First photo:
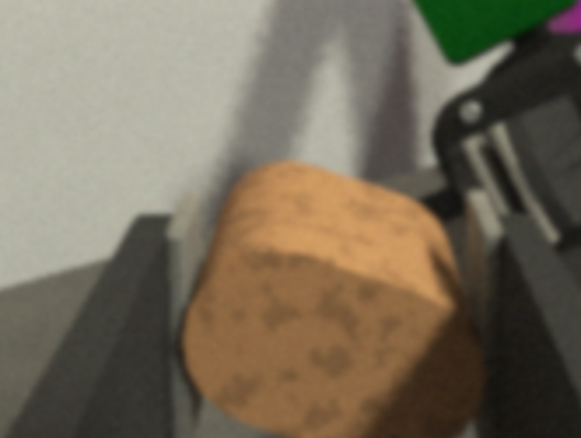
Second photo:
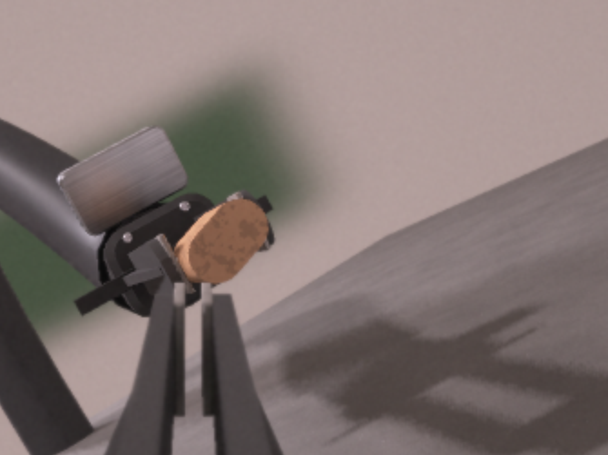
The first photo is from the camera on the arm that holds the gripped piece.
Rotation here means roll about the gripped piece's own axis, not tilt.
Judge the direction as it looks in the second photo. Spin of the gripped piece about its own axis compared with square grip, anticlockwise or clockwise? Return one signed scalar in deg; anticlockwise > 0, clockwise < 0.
20

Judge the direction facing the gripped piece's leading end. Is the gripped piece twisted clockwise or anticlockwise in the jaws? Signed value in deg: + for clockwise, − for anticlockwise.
-20

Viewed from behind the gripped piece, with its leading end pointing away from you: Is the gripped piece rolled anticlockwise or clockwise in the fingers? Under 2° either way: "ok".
clockwise
